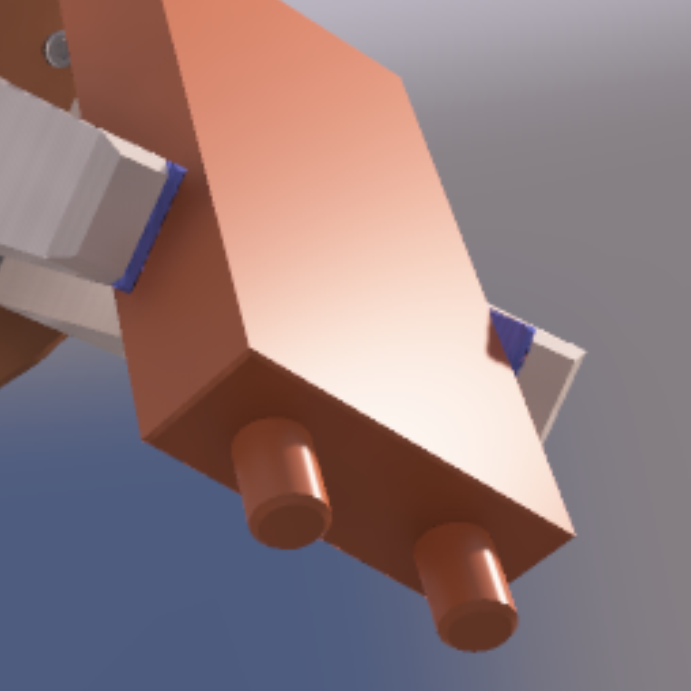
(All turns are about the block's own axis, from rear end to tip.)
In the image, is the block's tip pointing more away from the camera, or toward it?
Toward
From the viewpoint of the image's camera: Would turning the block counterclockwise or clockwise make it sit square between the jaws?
Counterclockwise
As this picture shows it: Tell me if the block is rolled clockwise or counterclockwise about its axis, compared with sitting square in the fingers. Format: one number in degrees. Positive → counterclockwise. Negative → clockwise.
-6.1
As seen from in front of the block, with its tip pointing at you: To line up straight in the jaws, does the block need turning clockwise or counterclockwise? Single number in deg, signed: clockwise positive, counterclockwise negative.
-6.1
